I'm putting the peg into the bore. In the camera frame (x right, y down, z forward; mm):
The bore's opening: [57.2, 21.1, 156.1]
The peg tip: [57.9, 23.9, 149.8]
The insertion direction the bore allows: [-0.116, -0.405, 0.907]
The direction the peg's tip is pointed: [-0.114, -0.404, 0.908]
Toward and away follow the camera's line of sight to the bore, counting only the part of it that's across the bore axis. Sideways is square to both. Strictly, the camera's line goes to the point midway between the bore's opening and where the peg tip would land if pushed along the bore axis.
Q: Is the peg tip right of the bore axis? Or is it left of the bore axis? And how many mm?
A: 0 mm
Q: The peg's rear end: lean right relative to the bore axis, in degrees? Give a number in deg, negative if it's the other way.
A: 0.0
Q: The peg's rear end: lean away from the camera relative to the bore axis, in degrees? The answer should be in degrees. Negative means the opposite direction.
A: -0.1
